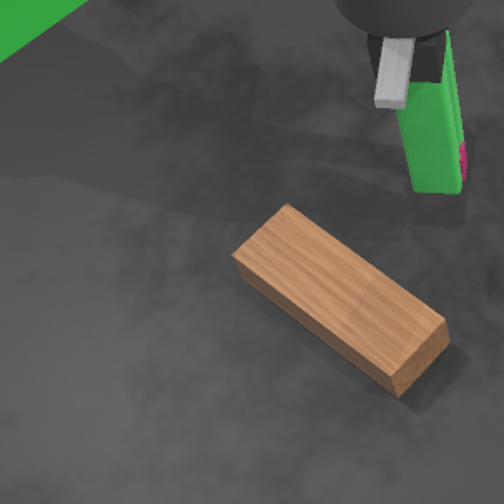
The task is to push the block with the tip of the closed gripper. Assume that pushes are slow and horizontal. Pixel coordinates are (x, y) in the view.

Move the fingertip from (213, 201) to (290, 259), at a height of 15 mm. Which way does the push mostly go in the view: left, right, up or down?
right

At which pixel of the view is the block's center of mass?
(341, 299)

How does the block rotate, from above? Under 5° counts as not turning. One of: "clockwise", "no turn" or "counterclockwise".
no turn
